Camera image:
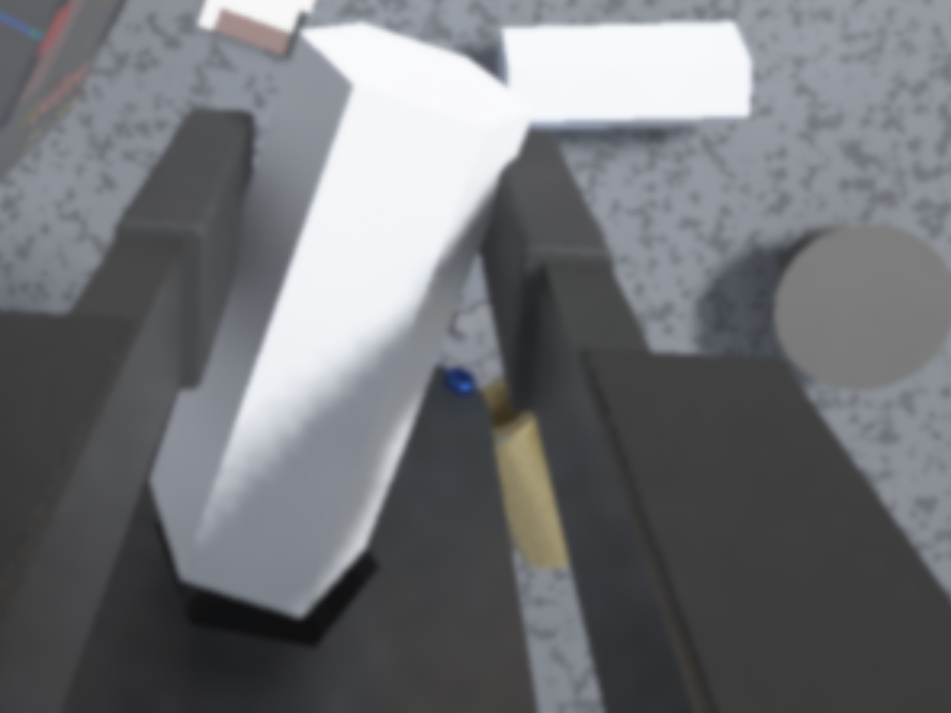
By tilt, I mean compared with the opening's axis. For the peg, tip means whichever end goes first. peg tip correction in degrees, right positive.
8
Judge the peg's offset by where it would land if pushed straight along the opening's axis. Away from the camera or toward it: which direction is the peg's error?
Toward the camera.
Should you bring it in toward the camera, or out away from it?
Out away from it
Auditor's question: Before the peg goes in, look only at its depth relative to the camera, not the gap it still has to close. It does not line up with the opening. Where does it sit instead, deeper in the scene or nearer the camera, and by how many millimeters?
Nearer the camera, 3.5 mm
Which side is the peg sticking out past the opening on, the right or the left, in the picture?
left
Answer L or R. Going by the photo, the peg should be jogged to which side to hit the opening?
R
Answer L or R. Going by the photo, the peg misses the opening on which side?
L
